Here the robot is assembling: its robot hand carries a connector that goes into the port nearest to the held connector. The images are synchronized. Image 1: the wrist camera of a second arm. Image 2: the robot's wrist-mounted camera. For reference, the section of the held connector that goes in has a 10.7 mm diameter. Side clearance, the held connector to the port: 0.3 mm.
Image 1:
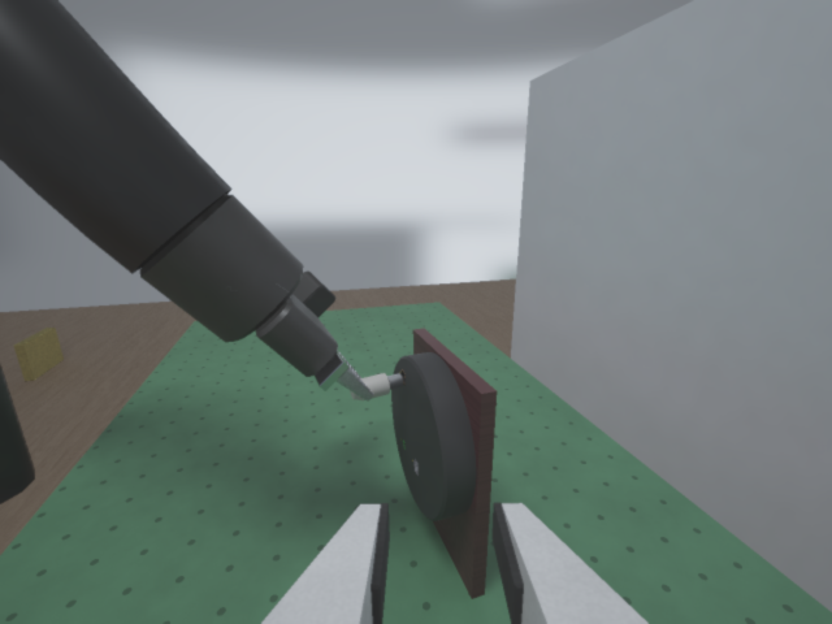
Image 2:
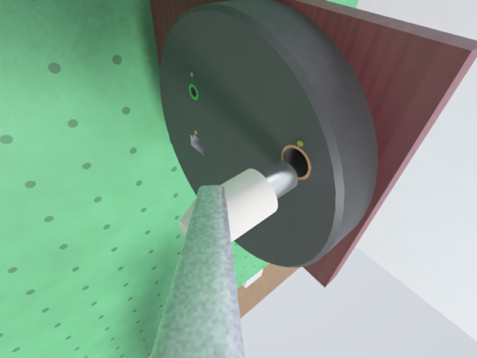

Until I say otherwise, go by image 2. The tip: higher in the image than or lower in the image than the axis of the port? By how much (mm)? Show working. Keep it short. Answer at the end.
Tip at x=289, y=172, port at x=295, y=162
Gap along the axis ≈ 2.0 mm
Pushed straight in, it lands at x=293, y=169
Its miss has a component of 5.3 px down in the image
Scale that way ≈ 2.82 px/mm
Offset = 5.3 / 2.82 = 1.9 mm
Answer: lower, 1.9 mm
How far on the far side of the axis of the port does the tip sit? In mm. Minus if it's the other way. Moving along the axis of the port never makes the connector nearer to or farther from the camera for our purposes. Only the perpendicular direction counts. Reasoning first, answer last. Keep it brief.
Image 2: tip at x=289, y=172, port at x=295, y=162
Image 1: tip at x=402, y=379, port at x=403, y=377
Let g be the gap along the axis, d the offset away from image 2's camera, and s the offset downward in image 2
s ≈ 1.9 mm
In image 2 it looks 3.4 mm out along the axis: 0.75 g + 0.66 d - 0.01 s = 3.4
In image 1 it looks 1.1 mm out along the axis: 0.96 g - 0.14 d - 0.23 s = 1.1
Solving: g = 2.0 mm, d = 2.9 mm
Answer: 2.9
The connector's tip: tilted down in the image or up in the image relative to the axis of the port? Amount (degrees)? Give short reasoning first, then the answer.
Tip at x=289, y=172
20 mm back along its center line: x=246, y=199
If it were straight, that would be at x=248, y=197
The difference has a component of 0.8 px down in the image
At about 3.1 px/mm, that's 0.8 / 3.1 = 0.3 mm
Its rear end leans asin(0.3 / 20) = 1° that way, so its tip points up in the image
Answer: up, 1°
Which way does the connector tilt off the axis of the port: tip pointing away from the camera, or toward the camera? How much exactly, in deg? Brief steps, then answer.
Tip at x=289, y=172
20 mm back along its center line: x=246, y=199
If it were straight, that would be at x=248, y=197
The difference has a component of 3.0 px away from the camera
At about 1.5 px/mm, that's 3.0 / 1.5 = 2.0 mm
Its rear end leans asin(2.0 / 20) = 6° that way, so its tip points toward the camera
Answer: toward, 6°
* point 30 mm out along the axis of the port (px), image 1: x=367, y=383
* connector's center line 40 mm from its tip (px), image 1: x=354, y=391
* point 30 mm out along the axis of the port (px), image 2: x=229, y=202
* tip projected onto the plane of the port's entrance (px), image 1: x=404, y=379
